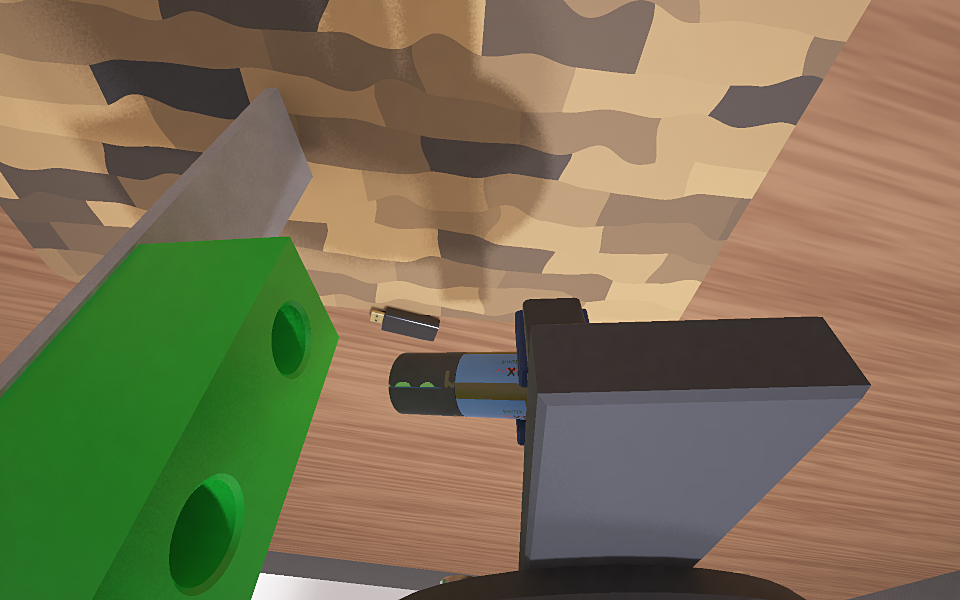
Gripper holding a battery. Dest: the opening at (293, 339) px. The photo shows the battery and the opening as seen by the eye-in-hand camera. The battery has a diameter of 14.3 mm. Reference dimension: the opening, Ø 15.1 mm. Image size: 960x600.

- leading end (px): [403, 382]
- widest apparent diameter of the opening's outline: 70 px
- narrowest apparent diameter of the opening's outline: 35 px
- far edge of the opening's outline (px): [309, 340]
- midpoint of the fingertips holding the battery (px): [546, 352]
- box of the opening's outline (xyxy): [274, 304, 309, 374]
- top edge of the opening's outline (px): [294, 304]
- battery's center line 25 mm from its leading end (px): [503, 384]
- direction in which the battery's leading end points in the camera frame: [-0.93, 0.05, 0.36]
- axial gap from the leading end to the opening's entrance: 20.8 mm
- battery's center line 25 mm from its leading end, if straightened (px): [509, 381]
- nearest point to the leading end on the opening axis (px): [386, 336]
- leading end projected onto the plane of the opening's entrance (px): [319, 384]

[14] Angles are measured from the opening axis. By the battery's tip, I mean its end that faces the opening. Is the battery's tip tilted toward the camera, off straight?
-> No.

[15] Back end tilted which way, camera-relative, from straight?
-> Toward the camera.

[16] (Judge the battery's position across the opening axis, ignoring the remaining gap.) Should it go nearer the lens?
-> Yes

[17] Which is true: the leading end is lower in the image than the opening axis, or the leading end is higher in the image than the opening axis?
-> lower

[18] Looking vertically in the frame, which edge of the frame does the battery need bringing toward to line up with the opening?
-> The top edge
